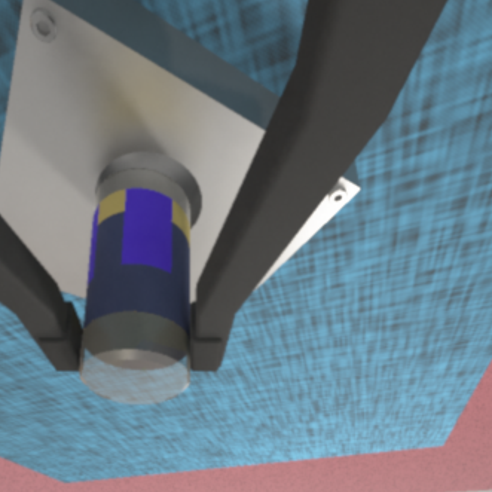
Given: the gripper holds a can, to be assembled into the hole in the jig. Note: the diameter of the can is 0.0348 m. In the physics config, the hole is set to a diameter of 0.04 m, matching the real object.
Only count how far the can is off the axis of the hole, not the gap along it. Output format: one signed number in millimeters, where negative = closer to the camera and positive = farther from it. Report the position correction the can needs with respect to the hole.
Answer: 1.7

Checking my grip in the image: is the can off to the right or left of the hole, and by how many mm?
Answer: Left, 2.3 mm

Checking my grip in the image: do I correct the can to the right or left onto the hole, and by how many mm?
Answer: Right, 2.3 mm

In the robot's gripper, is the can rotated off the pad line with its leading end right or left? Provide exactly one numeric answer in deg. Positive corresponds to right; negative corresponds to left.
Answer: 0.0

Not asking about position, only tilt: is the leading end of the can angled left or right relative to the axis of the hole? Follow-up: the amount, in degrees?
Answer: 0.1 degrees left

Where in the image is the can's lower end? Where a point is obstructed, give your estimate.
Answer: [142, 207]

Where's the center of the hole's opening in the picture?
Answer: [149, 203]

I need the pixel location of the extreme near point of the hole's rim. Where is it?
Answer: [151, 152]

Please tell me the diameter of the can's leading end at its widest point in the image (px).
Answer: 85

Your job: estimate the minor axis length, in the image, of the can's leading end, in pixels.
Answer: 69

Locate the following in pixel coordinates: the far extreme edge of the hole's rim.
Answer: [147, 243]

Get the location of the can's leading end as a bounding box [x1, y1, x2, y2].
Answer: [100, 169, 184, 239]

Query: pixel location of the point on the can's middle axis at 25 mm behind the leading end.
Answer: [140, 262]

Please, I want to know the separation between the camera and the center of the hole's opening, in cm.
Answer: 19.0 cm

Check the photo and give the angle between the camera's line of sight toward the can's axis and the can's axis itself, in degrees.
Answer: 42.8

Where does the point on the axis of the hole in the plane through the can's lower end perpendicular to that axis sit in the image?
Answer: [148, 211]

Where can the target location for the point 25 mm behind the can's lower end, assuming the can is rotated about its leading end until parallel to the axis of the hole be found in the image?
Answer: [140, 262]

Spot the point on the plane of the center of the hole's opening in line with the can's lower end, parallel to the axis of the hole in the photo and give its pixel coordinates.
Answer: [143, 198]
